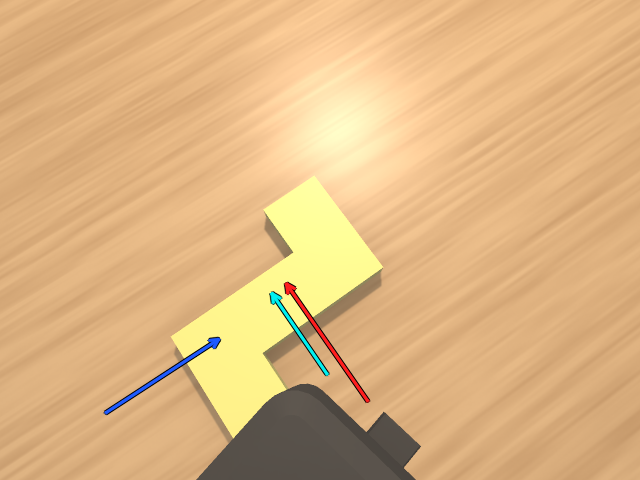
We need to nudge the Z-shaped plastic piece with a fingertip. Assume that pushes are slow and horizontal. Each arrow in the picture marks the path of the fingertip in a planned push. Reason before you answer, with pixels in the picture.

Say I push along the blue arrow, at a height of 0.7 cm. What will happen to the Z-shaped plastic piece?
Center of mass: [279, 303]
Path: [105, 412] to [218, 339]
Looking along the push, its line passes 0.1 cm left of the center of mass.
That leaves almost no lever to turn it.
Answer: It slides along with almost no turn.
